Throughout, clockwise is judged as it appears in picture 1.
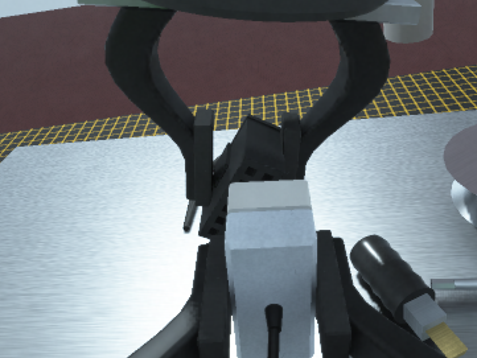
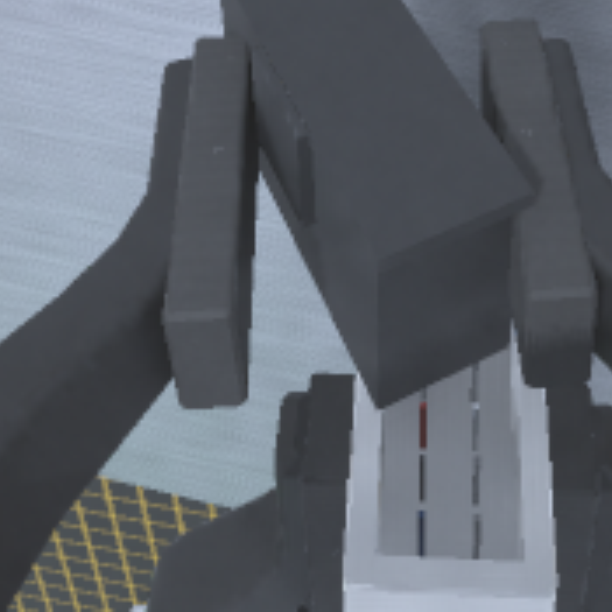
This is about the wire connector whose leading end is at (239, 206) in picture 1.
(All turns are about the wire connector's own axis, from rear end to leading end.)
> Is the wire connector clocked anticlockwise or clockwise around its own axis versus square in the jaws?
Clockwise

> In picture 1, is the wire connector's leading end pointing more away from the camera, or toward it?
Toward

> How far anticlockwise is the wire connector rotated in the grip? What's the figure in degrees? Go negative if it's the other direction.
-23.4
